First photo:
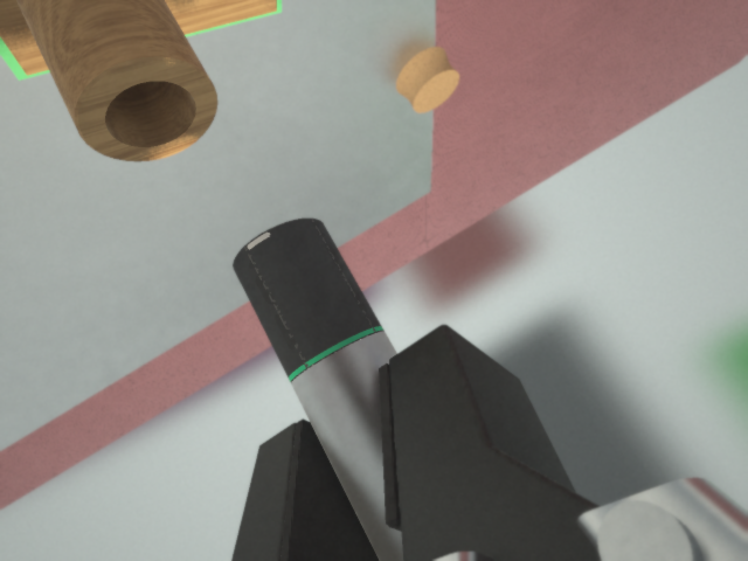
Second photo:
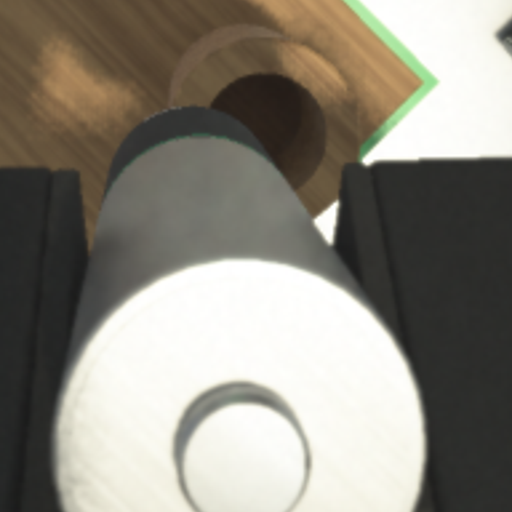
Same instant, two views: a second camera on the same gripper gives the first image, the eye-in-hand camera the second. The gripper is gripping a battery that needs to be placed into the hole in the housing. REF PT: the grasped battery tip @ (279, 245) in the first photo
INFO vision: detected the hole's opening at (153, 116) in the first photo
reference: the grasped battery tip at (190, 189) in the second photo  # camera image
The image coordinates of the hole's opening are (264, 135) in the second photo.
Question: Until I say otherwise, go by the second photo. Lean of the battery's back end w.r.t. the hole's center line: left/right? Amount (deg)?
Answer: 1° right
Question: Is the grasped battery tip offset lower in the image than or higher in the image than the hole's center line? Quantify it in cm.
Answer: 0.0 cm
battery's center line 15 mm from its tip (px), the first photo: (327, 336)
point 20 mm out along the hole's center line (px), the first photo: (202, 210)
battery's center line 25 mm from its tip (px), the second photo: (205, 269)
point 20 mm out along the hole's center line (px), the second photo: (282, 164)
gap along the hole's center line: 3.4 cm
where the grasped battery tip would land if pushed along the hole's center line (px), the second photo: (186, 133)
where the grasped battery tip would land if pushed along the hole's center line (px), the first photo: (183, 76)
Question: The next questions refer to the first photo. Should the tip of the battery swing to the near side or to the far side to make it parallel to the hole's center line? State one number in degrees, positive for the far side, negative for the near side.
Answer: 1
